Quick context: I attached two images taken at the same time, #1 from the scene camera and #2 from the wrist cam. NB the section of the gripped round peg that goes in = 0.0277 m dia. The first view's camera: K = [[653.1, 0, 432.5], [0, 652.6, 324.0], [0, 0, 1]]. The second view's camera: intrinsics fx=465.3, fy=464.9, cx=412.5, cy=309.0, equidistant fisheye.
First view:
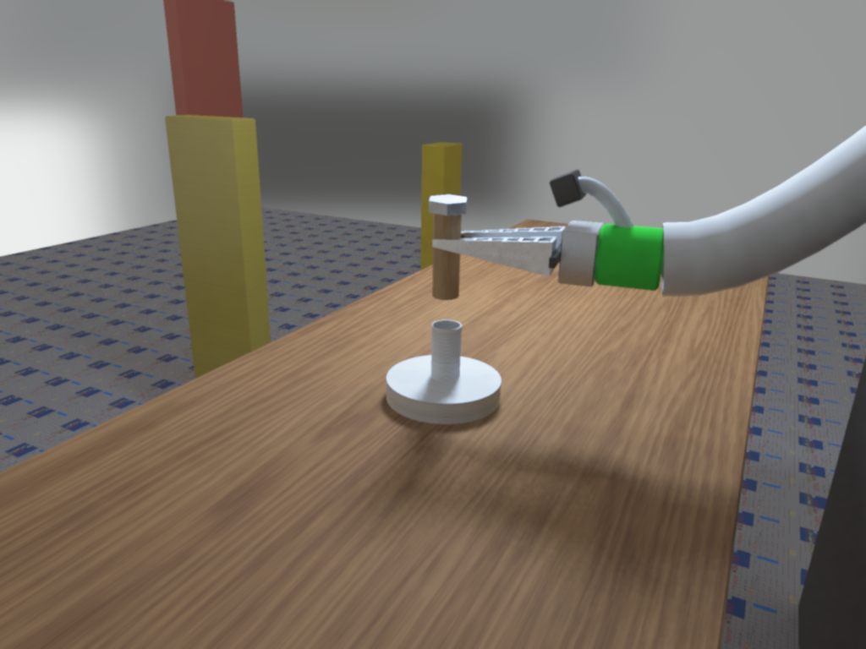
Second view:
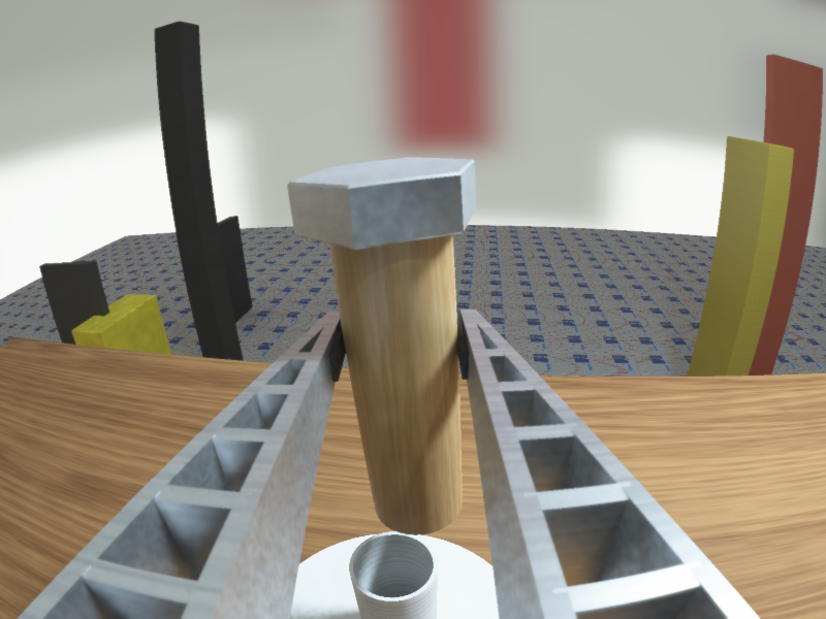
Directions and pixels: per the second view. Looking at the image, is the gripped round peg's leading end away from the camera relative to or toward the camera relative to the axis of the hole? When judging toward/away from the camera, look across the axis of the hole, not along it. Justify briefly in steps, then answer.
The second view: bottom at (418, 501), hole at (393, 564)
The first view: bottom at (445, 295), hole at (446, 324)
Let g be the gap along the axis, d the offset away from the second view's camera, and s the offset to the right in the second view
s ≈ 9.9 mm
In the second view it looks 19.4 mm out along the axis: 0.57 g + 0.82 d - 0.04 s = 19.4
In the first view it looks 30.2 mm out along the axis: 0.94 g + 0.08 d + 0.34 s = 30.2
Solving: g = 28.2 mm, d = 4.6 mm
Final answer: away

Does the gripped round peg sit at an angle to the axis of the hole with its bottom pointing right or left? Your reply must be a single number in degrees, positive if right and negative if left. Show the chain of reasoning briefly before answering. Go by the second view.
Bottom at (418, 501)
50 mm back along its center line: (404, 369)
If it were straight, that would be at (412, 367)
The difference has a component of 8.6 px left
At about 3.93 px/mm, that's 8.6 / 3.93 = 2.2 mm
Its tail end leans asin(2.2 / 50) = 3° that way, so its bottom points right
Final answer: 3
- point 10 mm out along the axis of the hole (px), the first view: (447, 315)
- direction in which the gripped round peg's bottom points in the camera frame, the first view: [-0.02, 0.92, 0.39]
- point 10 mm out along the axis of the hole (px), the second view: (391, 548)
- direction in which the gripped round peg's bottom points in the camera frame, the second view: [0.08, 0.91, 0.41]
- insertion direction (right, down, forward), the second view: [0.04, 0.91, 0.40]
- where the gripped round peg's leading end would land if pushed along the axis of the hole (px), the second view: (420, 552)
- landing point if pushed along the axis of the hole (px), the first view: (444, 321)

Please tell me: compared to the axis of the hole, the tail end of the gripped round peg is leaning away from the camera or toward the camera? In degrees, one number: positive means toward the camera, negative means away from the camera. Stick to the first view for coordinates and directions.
3

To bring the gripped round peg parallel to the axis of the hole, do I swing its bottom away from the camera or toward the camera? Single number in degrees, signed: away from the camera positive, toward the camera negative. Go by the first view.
-3

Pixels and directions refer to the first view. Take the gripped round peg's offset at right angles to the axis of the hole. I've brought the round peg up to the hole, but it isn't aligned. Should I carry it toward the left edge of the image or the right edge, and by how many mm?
The right edge, 2.0 mm
